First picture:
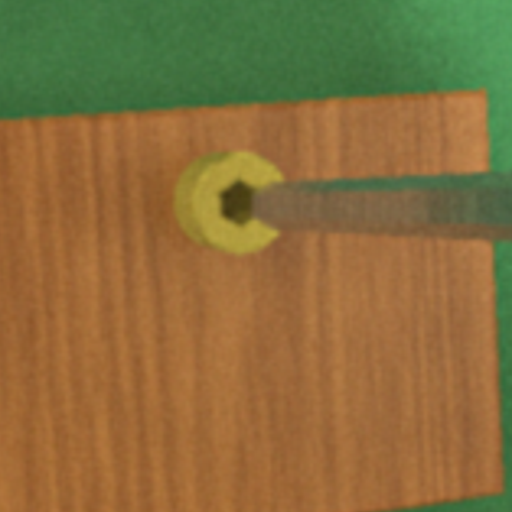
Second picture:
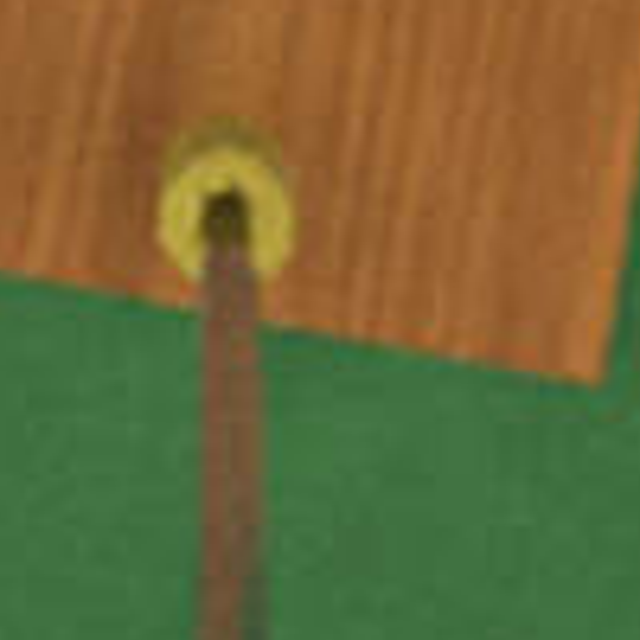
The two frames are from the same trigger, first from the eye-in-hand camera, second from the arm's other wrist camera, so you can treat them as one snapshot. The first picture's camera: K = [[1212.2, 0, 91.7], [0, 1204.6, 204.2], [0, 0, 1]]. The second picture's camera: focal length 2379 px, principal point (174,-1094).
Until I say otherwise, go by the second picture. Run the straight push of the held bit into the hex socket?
No. Tilt the held bit's tail end 2.7 deg toward the camera, pivoting on its tip. Twist it 4.6 deg counterclockwise, as seen from its tail end. Then slide it straight in.
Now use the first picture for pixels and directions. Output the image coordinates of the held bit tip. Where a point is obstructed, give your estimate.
(270,205)
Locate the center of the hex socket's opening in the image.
(242,203)
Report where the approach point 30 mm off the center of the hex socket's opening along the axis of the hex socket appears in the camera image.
(366,219)
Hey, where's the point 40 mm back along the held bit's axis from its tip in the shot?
(478,206)
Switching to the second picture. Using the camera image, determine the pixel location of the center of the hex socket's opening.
(226,223)
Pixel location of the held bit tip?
(226,272)
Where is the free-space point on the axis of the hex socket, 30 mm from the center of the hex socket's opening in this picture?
(231,420)
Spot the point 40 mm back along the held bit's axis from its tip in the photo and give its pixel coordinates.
(228,607)
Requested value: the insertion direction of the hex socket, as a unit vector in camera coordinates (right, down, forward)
[0.01, 0.07, 1.00]
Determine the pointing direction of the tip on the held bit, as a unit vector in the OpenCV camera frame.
[0.02, 0.02, 1.00]
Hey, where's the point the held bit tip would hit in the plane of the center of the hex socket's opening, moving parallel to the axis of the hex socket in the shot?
(225,224)
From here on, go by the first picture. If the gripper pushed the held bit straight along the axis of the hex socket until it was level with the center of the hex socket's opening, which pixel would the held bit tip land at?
(242,202)
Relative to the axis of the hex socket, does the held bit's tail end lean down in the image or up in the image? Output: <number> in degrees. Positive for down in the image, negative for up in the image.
-2.7
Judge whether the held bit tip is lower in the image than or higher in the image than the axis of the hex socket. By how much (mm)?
Higher, 0.1 mm
